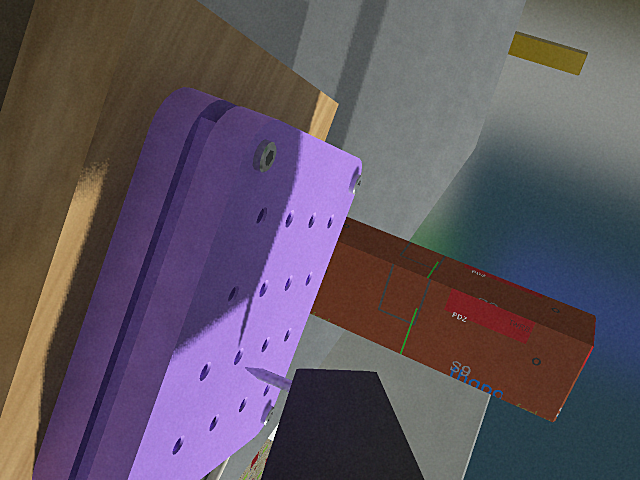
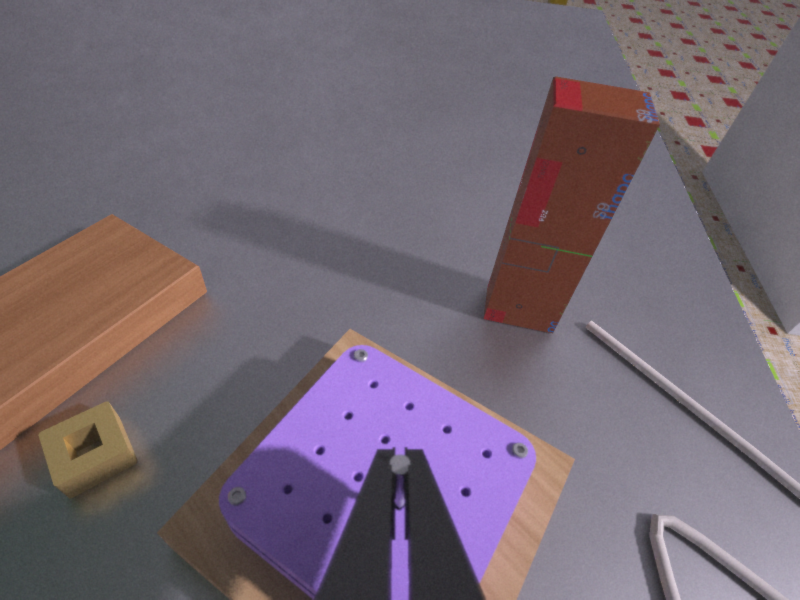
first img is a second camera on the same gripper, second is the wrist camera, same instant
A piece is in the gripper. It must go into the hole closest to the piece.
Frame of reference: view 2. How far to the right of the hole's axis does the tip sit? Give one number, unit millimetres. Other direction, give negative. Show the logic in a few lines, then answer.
Tip at (400, 507), hole at (398, 504)
Gap along the axis ≈ 2.2 mm
Pushed straight in, it lands at (399, 510)
Its miss has a component of 2.2 px to the right
Scale that way ≈ 3.81 px/mm
Offset = 2.2 / 3.81 = 0.6 mm
=> 0.6

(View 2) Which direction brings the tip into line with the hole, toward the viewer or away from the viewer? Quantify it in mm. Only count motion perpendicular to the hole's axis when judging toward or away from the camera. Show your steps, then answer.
View 2: tip at (400, 507), hole at (398, 504)
View 1: tip at (245, 367), hole at (238, 356)
Let g be the gap along the axis, d the offset away from view 2's camera, and s the offset to the right in view 2
s ≈ 0.6 mm
In view 2 it looks -0.5 mm out along the axis: 0.33 g + 0.94 d - 0.01 s = -0.5
In view 1 it looks 1.9 mm out along the axis: 0.95 g + 0.23 d + 0.19 s = 1.9
Solving: g = 2.2 mm, d = -1.3 mm
=> Away, 1.3 mm

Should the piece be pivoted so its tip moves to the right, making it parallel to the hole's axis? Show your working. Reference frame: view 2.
Tip at (400, 507)
20 mm back along its center line: (400, 475)
If it were straight, that would be at (407, 476)
The difference has a component of 7.1 px to the left
At about 4.38 px/mm, that's 7.1 / 4.38 = 1.6 mm
Its rear end leans asin(1.6 / 20) = 5° that way, so its tip points to the right
=> No
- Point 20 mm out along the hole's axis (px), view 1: (338, 404)
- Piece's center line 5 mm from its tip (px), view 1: (270, 378)
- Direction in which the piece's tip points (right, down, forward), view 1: [-0.90, -0.30, 0.30]
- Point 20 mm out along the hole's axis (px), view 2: (405, 474)
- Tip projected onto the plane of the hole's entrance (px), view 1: (234, 362)

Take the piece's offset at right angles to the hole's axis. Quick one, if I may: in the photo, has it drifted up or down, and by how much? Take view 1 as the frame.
Down, 1.3 mm
